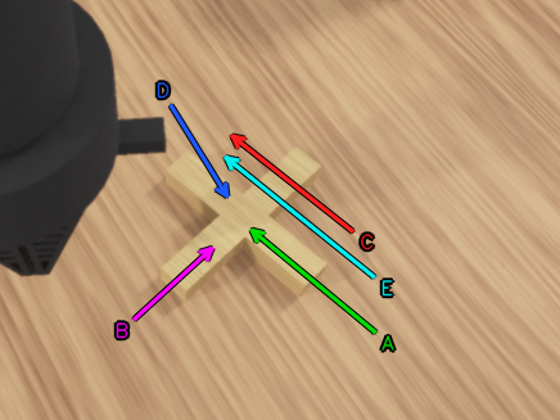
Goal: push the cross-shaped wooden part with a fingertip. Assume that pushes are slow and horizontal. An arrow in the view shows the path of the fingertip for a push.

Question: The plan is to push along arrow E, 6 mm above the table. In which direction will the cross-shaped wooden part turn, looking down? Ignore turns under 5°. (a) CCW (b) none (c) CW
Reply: a
